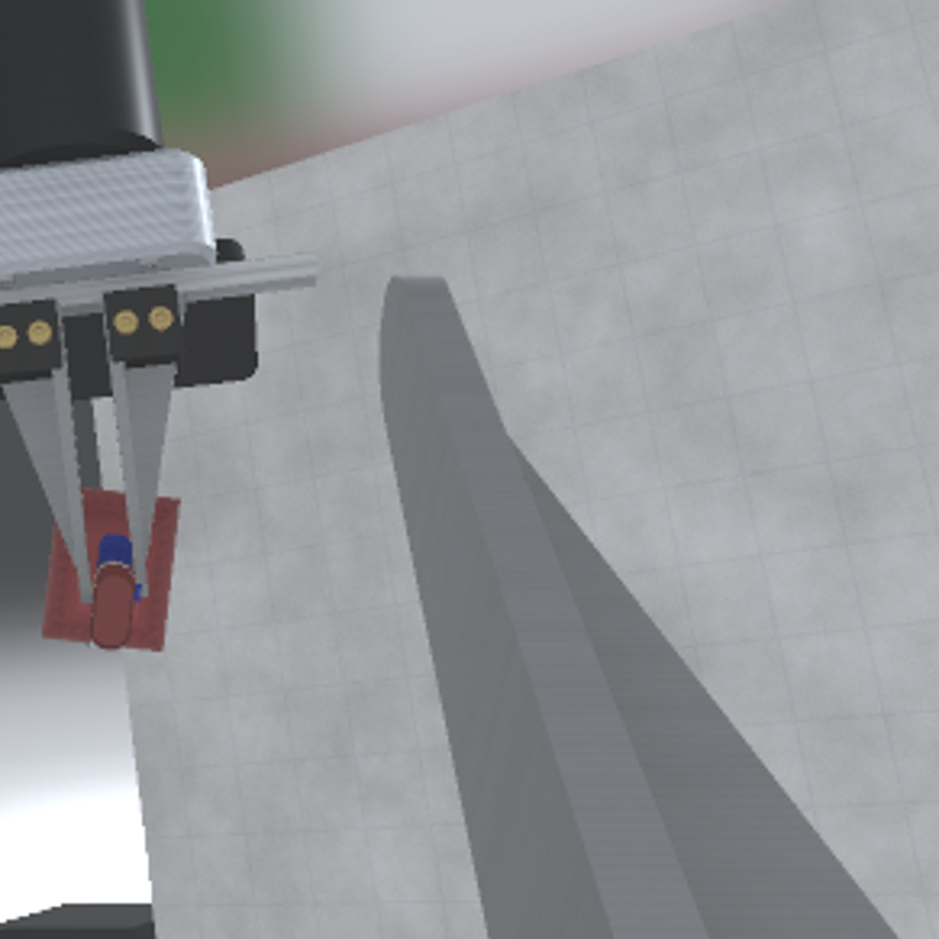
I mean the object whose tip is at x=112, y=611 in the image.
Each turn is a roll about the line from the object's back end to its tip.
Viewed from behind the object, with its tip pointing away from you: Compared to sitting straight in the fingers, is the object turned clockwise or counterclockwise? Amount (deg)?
Counterclockwise, 14°
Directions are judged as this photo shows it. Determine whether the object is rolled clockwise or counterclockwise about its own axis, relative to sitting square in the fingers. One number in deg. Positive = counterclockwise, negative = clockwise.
-14
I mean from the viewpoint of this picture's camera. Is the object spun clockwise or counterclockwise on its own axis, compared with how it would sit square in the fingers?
Clockwise
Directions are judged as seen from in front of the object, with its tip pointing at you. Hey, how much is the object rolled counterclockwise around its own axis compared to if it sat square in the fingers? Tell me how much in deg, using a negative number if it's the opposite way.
-14
